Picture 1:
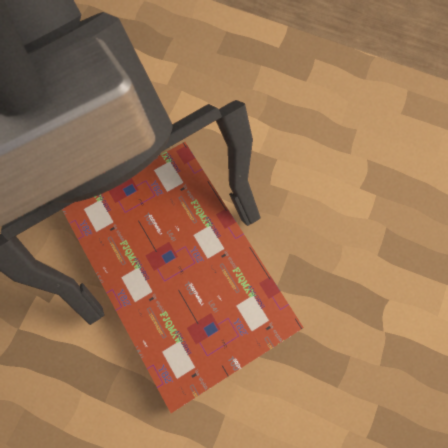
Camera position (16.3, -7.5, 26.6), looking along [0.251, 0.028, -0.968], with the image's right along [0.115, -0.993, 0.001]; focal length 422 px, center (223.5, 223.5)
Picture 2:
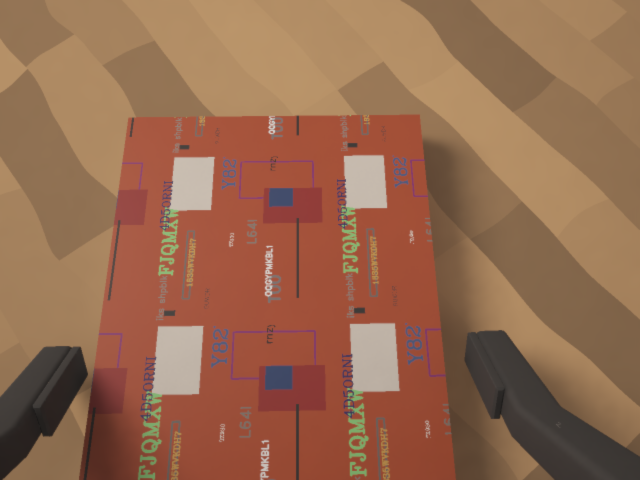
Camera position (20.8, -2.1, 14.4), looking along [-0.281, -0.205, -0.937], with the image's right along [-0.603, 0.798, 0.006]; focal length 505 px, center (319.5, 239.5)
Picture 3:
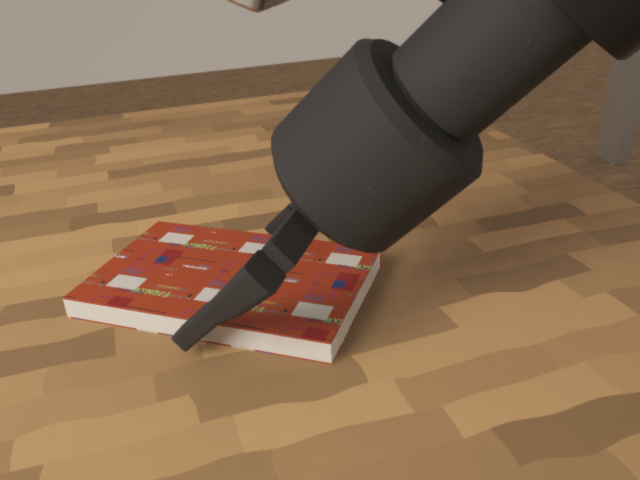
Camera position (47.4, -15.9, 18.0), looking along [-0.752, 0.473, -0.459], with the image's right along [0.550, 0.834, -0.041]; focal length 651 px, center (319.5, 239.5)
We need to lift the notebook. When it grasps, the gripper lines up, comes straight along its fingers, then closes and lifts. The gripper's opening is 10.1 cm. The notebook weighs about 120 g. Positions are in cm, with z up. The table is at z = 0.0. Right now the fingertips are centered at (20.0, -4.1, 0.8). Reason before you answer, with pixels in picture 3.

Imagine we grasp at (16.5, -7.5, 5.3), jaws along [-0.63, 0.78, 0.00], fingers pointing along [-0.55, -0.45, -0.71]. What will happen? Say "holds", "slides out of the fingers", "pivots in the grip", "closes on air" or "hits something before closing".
Open fingertips: (73, 238) and (182, 159)
Their height above the table: 5.3 cm
Way in: clear.
Between the pads: nothing. They close 5.3 cm to the side of it.
Answer: closes on air
